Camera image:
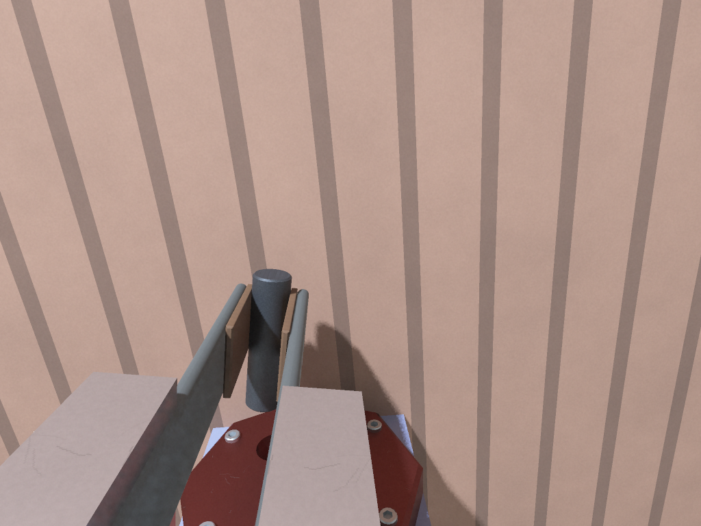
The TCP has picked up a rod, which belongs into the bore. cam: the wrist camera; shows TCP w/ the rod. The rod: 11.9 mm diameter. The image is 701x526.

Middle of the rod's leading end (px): (263, 402)
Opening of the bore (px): (274, 446)
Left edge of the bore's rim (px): (256, 450)
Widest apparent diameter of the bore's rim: 38 px
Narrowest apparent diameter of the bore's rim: 26 px
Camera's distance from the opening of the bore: 16.6 cm
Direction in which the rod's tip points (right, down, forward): [-0.11, 0.96, 0.26]
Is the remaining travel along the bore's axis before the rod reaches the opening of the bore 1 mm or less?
No
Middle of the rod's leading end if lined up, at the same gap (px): (269, 405)
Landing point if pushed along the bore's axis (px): (269, 443)
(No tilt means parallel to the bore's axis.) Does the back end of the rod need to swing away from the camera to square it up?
No
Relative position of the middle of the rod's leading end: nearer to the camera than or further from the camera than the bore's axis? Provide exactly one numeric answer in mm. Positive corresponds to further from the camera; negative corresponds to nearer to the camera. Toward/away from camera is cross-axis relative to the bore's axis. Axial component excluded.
+2
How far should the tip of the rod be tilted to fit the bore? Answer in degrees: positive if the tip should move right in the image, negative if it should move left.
+10.1°
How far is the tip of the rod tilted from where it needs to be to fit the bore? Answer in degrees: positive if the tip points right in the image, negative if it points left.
-10.1°
